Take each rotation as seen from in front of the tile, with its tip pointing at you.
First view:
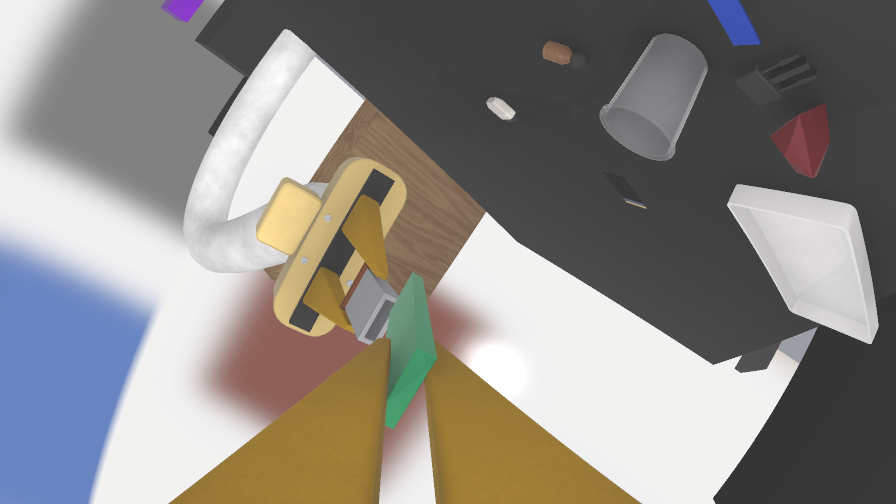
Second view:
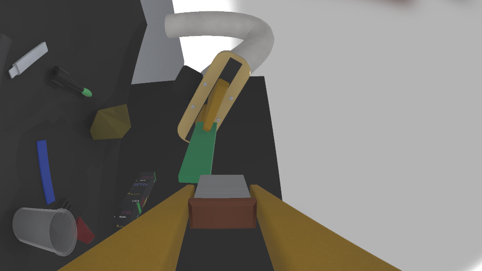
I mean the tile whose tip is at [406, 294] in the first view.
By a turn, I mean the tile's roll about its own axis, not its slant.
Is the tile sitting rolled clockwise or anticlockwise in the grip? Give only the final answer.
anticlockwise
